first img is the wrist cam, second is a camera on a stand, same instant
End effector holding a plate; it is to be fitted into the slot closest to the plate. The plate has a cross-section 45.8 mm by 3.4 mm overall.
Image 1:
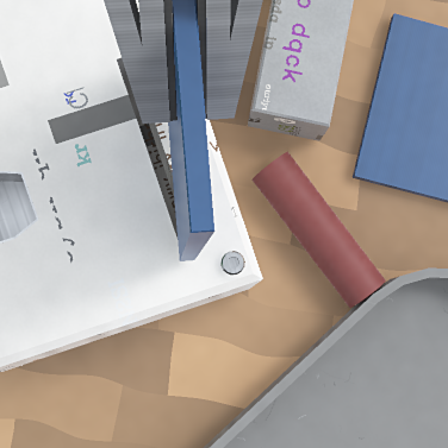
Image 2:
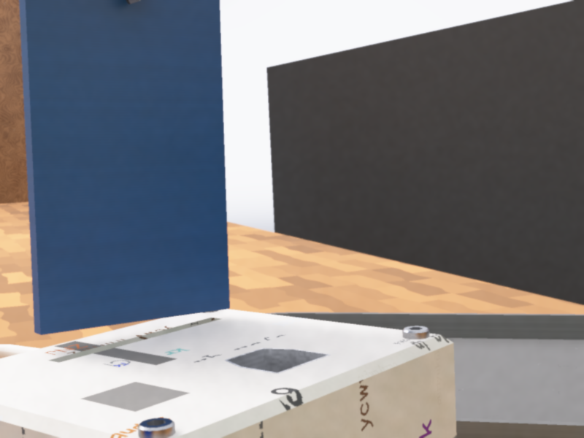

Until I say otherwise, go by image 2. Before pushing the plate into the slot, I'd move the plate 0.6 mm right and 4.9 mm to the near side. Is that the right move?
No. Turn the plate 14 deg counterclockwise, as seen from its back end. Then make that move, and push it straight in.
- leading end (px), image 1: (178, 158)
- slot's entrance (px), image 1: (157, 154)
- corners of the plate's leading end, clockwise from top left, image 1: (162, 54), (177, 53), (194, 260), (179, 261)
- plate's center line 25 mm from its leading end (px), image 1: (180, 139)
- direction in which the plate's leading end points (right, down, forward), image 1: [-0.10, -0.05, 0.99]
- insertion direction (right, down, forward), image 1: [-0.08, -0.02, 1.00]
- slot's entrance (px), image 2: (142, 337)
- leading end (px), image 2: (138, 320)
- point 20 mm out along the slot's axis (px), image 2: (136, 245)
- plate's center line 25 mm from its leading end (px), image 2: (133, 206)
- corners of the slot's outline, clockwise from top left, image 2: (47, 360), (211, 317), (222, 318), (58, 362)
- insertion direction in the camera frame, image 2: [0.05, 0.99, 0.10]
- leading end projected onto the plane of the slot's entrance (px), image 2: (138, 333)
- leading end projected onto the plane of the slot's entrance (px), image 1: (178, 160)
